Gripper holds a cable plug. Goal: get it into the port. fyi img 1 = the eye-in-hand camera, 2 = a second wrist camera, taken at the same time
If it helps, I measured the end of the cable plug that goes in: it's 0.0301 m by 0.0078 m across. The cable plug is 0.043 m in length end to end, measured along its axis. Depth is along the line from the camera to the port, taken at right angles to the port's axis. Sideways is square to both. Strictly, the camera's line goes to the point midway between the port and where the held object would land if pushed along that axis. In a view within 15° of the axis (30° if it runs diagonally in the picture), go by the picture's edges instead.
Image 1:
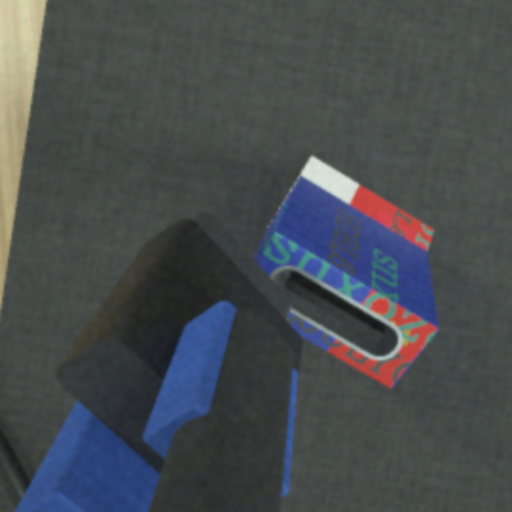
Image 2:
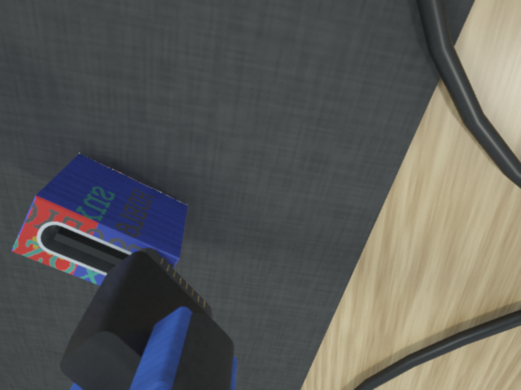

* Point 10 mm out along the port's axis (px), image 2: (86, 276)
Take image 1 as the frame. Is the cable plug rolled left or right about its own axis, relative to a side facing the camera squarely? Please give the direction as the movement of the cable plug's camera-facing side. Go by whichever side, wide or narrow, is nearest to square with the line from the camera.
Right
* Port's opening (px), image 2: (97, 255)
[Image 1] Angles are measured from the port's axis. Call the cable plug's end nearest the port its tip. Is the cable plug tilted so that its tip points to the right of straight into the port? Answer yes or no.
no
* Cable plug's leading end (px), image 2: (173, 286)
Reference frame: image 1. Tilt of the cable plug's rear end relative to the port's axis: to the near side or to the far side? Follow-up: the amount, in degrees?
5° to the far side
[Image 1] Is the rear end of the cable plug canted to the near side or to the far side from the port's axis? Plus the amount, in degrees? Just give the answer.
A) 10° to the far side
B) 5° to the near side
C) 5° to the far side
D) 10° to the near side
C
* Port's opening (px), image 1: (334, 313)
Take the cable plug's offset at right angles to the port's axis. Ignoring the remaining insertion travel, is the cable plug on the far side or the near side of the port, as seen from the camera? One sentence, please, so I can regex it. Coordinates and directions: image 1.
It is on the near side.
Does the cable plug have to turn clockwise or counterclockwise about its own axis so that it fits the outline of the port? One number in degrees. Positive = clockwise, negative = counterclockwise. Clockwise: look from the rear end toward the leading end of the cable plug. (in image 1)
-22
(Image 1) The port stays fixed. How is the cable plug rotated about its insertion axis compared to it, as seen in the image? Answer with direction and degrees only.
clockwise 22 degrees
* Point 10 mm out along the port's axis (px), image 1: (330, 341)
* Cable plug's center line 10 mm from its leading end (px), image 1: (227, 295)
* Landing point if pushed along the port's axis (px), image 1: (240, 263)
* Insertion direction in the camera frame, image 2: [-0.10, -0.39, 0.92]
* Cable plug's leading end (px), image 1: (239, 266)
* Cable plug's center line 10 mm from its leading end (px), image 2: (169, 306)
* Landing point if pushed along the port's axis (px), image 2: (174, 284)
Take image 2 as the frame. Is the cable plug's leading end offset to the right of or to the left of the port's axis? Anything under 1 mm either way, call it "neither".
Right
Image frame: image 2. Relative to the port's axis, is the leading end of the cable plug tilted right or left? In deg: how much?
3° right
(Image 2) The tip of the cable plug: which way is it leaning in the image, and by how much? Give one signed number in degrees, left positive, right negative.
-3°
